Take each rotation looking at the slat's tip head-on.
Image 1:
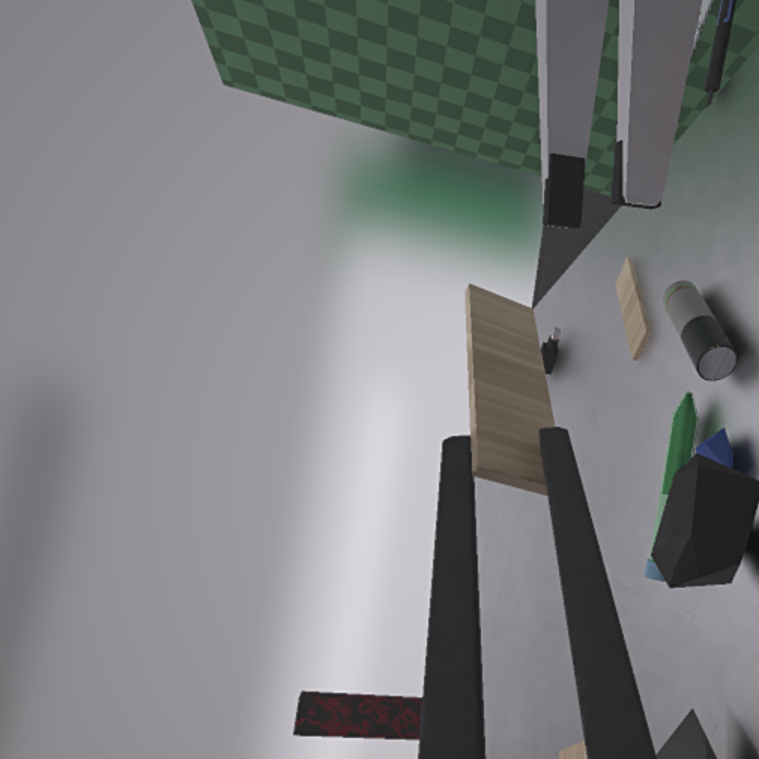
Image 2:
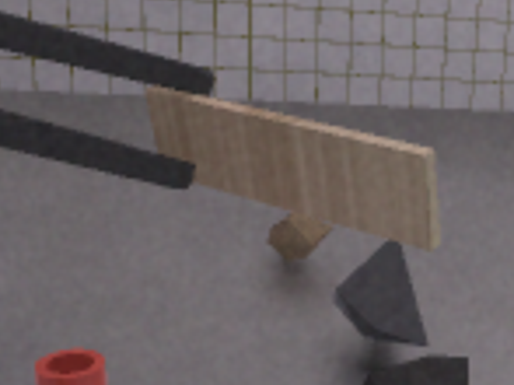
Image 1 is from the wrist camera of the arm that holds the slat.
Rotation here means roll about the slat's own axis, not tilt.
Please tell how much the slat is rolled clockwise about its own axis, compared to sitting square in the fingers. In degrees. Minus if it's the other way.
-28

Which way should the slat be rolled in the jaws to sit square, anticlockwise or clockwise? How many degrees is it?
28° clockwise
